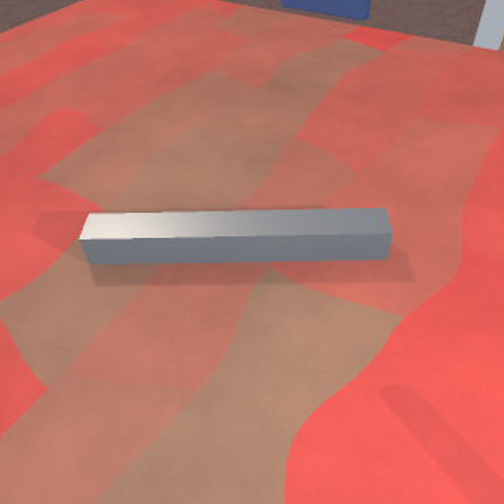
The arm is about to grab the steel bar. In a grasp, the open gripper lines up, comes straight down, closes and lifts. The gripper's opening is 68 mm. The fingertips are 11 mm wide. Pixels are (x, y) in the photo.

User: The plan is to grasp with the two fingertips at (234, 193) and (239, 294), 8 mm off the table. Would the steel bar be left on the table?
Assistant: No.
